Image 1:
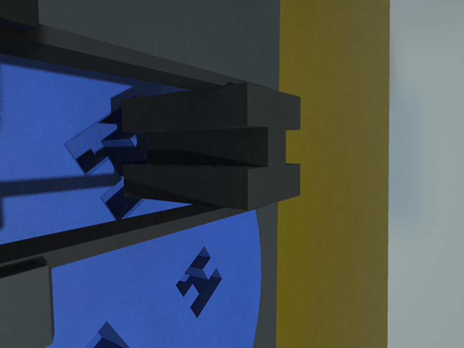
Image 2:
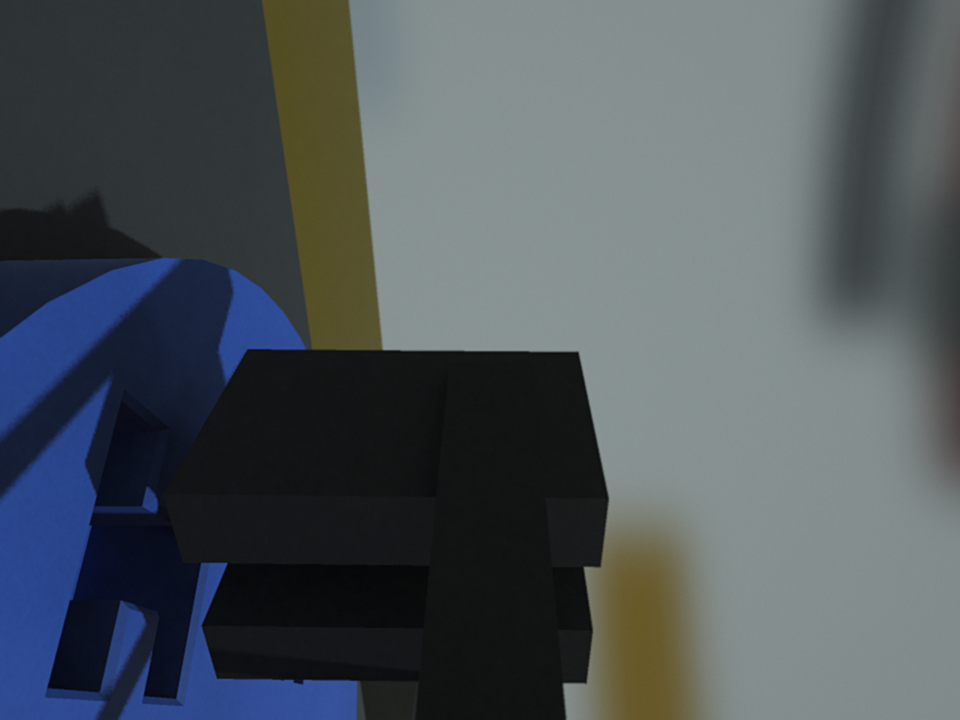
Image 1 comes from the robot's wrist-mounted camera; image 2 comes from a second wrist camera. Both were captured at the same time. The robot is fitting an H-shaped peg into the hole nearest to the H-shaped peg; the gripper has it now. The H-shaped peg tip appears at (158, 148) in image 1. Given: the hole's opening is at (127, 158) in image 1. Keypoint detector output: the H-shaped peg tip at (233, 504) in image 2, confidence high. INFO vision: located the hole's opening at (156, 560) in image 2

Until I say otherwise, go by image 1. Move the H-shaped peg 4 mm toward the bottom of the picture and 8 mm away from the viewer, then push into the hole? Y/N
No. That move goes the wrong way. Twist the H-shaped peg 32° anticlockwise, as seen from its back end. Shift the H-shaped peg 4 mm toward the bottom of the picture and 8 mm toward the viewer. Then guide it straight in.
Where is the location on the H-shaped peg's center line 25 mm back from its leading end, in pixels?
(207, 147)
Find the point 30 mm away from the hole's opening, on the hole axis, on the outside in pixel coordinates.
(182, 156)
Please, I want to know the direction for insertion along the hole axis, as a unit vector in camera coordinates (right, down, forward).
[-0.81, 0.00, 0.59]
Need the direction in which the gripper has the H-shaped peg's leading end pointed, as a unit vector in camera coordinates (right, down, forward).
[-0.82, -0.04, 0.57]
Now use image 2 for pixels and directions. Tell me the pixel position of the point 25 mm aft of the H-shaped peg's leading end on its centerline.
(397, 506)
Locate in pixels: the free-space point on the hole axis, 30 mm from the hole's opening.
(359, 560)
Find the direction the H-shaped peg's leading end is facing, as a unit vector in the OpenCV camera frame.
[-1.00, -0.01, 0.01]
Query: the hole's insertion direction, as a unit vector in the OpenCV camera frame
[-1.00, 0.01, 0.05]
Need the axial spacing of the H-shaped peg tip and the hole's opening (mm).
10
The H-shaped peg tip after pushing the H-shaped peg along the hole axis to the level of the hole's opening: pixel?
(171, 505)
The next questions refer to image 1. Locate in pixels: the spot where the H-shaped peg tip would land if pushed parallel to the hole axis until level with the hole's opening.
(142, 149)
